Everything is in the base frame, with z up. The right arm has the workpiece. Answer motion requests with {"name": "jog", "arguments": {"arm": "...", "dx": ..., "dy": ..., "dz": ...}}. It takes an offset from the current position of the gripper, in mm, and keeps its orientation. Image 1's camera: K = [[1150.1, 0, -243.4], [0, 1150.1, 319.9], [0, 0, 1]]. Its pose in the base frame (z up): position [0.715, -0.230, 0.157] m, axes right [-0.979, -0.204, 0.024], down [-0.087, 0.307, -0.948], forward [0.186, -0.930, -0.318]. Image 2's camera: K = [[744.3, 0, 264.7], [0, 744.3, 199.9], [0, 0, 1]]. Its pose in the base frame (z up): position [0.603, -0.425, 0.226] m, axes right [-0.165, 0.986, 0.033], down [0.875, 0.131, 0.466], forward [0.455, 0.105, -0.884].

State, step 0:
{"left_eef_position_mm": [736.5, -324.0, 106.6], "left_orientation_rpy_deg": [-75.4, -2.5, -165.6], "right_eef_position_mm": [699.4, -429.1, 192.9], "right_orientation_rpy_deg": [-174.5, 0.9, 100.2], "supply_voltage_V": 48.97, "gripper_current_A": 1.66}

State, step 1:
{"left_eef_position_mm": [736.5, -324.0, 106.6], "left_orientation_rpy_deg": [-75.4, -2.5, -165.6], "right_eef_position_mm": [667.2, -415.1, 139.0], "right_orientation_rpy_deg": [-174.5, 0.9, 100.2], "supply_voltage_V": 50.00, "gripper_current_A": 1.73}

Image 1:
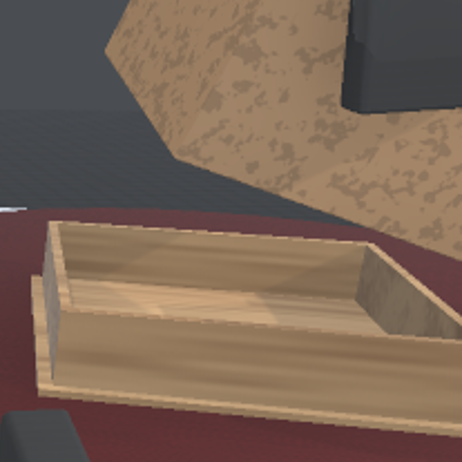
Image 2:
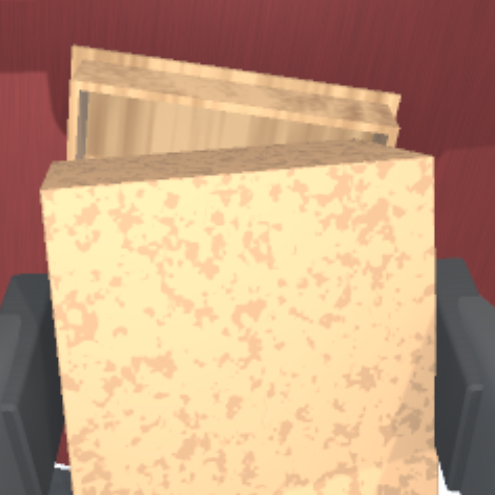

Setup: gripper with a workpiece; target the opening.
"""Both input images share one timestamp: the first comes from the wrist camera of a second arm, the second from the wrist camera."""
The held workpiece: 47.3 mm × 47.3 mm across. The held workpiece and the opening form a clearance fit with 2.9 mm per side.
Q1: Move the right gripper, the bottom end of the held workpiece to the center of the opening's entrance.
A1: {"name": "jog", "arguments": {"arm": "right", "dx": 2.8, "dy": -0.6, "dz": -19.9}}
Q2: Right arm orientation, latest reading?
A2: [-174.5, 0.9, 100.2]
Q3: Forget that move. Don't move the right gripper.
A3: {"name": "jog", "arguments": {"arm": "right", "dx": 0.0, "dy": 0.0, "dz": 0.0}}
